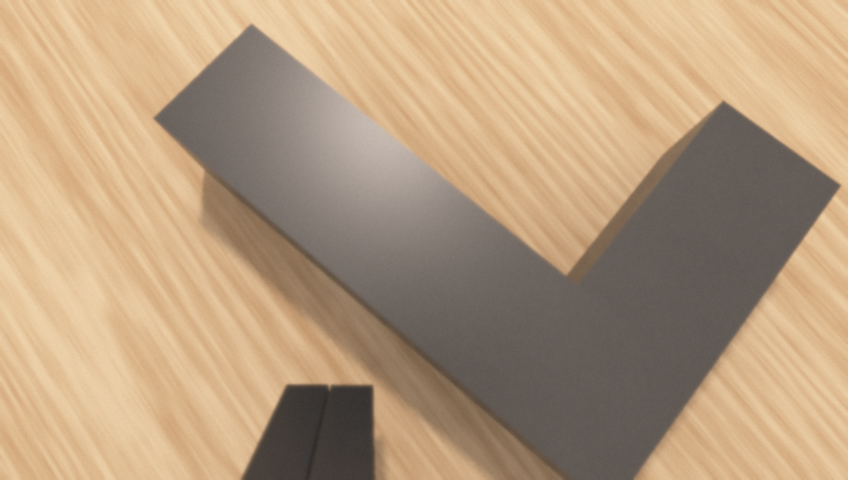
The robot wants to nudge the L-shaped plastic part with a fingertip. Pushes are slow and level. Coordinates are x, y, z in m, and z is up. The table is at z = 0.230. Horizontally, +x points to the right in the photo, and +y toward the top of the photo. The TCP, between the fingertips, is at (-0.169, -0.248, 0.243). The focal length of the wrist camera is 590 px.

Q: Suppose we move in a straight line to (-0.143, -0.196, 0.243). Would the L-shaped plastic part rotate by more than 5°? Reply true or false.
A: true

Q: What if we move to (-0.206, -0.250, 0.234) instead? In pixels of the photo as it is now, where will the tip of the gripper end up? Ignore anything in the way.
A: (117, 440)
